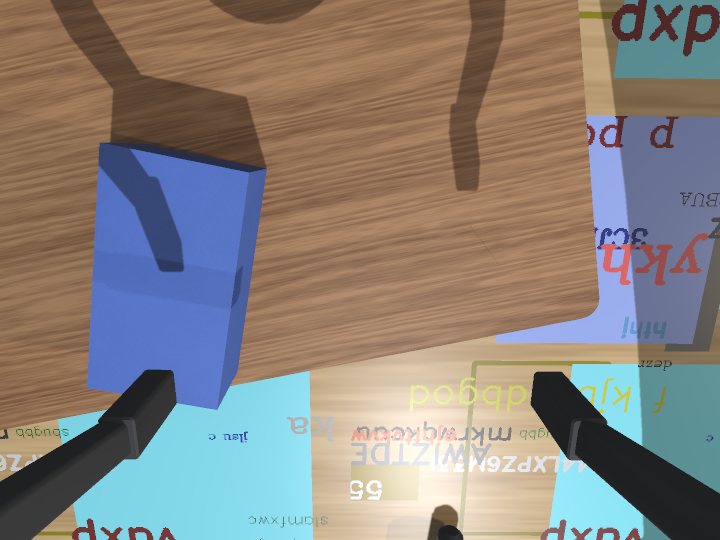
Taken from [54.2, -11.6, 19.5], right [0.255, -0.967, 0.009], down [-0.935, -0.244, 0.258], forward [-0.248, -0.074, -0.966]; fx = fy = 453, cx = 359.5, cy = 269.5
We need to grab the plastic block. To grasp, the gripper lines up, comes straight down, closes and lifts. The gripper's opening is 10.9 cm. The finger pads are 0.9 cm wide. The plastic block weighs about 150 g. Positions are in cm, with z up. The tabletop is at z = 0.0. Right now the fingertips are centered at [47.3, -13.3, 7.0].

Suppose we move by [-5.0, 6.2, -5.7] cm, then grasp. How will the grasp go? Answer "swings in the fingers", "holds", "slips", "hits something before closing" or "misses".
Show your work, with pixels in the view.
Open fingertips: [67, 389] and [313, 390]
Their height above the table: 1.4 cm
Way in: clear.
The fingers overlap it by 1.9 cm from their tips.
They meet a corner or a slope.
That's too steep for friction to hold.
Answer: slips

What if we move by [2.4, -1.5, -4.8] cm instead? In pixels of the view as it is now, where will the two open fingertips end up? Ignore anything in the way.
[267, 282] and [541, 284]

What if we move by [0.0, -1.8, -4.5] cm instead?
[262, 340] and [531, 342]

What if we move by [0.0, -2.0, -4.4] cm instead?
[267, 343] and [537, 344]
